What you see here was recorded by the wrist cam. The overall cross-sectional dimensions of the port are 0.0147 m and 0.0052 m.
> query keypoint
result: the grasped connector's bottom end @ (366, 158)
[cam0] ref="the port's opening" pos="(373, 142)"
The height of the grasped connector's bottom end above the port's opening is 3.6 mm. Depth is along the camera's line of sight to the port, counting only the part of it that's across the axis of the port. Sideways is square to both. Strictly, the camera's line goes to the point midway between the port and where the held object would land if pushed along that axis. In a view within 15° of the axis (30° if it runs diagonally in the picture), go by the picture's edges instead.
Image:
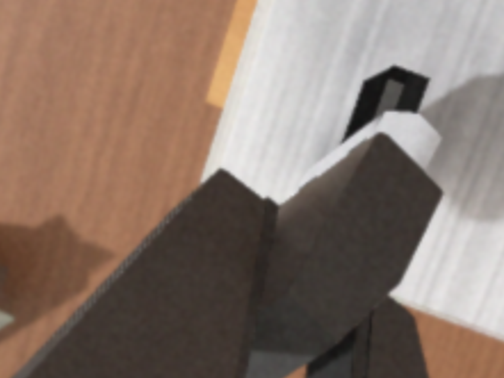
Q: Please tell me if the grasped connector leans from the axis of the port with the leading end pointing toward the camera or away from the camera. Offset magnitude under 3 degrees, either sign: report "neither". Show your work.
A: Leading end at (366, 158)
20 mm back along its center line: (281, 305)
If it were straight, that would be at (320, 270)
The difference has a component of 50.8 px away from the camera
At about 12.11 px/mm, that's 50.8 / 12.11 = 4.2 mm
Its rear end leans asin(4.2 / 20) = 12° that way, so its leading end points toward the camera
Final answer: toward
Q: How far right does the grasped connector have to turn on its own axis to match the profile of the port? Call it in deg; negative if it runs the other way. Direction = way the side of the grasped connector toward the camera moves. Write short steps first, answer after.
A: Across its leading end, its midline runs from (347, 139) to (385, 177)
Matched to the port, that would run from (341, 147) to (391, 169)
So it's rolled about 27° right
Final answer: -27
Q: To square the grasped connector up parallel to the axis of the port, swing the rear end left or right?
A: right
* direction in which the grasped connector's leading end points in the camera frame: [0.22, -0.55, 0.81]
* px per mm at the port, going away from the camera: 10.7
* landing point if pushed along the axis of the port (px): (373, 141)
